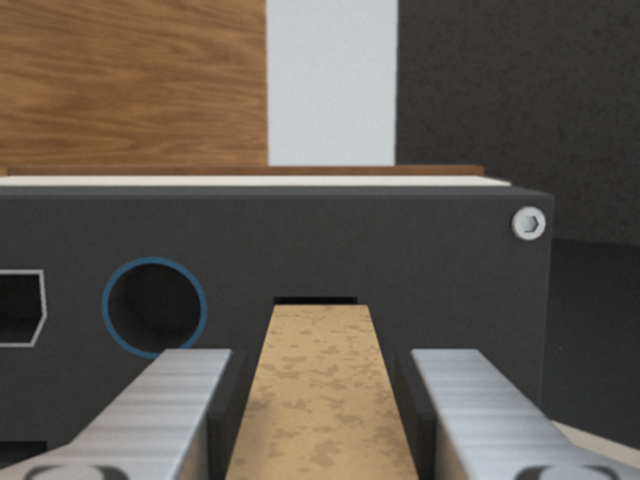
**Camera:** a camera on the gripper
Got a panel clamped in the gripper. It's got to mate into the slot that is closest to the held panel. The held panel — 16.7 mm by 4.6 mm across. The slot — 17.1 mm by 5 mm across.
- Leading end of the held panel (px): (321, 317)
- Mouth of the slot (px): (315, 308)
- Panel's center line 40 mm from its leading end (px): (321, 425)
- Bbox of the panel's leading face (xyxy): [275, 305, 366, 329]
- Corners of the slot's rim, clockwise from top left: (273, 296), (357, 296), (357, 320), (273, 320)
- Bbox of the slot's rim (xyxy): [273, 296, 357, 320]
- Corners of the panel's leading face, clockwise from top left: (275, 305), (366, 305), (366, 329), (275, 329)
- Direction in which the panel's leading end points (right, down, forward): [0.00, -0.16, 0.99]
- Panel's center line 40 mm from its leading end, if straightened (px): (320, 425)
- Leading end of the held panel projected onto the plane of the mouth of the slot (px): (321, 299)
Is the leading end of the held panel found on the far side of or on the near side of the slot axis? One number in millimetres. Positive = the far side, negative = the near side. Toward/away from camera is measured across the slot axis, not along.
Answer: -2
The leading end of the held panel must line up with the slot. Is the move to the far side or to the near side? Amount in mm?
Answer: Far side, 2 mm
